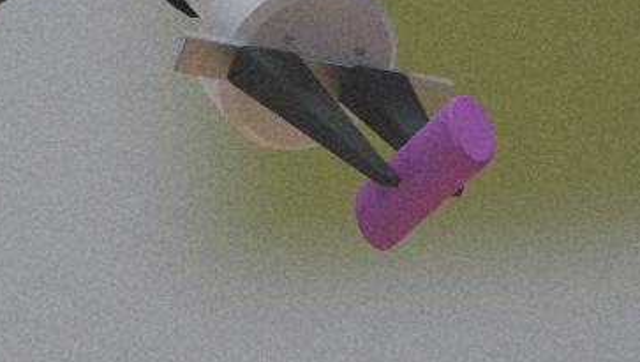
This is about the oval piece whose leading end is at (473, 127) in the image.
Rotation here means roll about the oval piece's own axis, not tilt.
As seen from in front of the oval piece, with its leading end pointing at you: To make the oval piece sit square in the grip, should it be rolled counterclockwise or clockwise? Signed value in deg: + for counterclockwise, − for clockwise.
+15.6
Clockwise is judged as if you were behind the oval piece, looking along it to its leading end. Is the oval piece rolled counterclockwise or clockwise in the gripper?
Counterclockwise
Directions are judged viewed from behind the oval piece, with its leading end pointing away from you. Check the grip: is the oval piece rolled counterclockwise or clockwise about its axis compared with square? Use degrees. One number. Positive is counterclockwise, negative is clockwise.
+15.6
